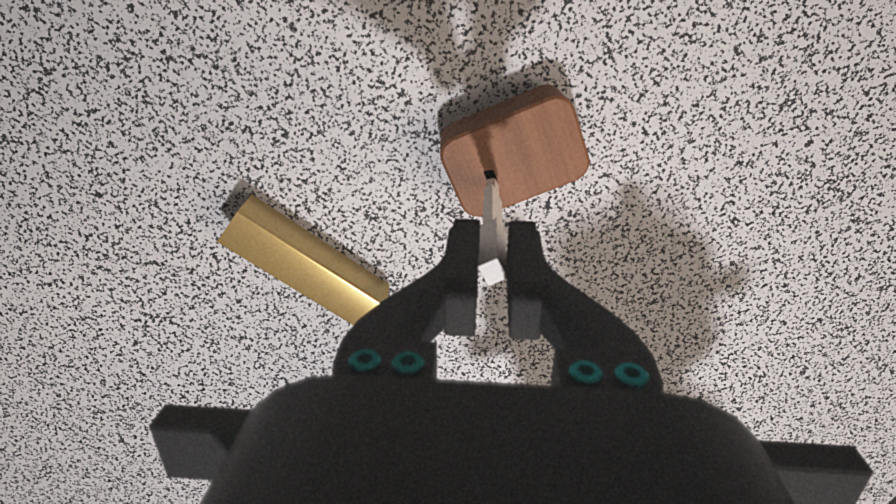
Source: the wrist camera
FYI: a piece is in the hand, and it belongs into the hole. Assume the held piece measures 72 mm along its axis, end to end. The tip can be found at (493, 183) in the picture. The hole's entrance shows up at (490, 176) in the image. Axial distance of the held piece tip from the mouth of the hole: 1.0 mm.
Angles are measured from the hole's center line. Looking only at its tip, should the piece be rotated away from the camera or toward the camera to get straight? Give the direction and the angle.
Toward the camera, 2°
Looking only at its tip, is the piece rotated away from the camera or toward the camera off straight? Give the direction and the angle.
Away from the camera, 2°
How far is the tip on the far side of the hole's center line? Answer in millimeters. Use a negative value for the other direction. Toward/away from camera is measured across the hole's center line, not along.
3.0
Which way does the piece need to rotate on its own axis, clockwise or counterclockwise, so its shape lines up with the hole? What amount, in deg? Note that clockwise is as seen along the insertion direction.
6° clockwise
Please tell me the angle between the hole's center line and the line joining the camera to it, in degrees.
21
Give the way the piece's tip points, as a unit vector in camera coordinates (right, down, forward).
[0.08, -0.47, 0.88]
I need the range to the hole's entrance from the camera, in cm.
21.8 cm
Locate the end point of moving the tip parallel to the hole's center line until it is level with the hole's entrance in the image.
(492, 182)
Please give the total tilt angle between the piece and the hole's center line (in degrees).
5
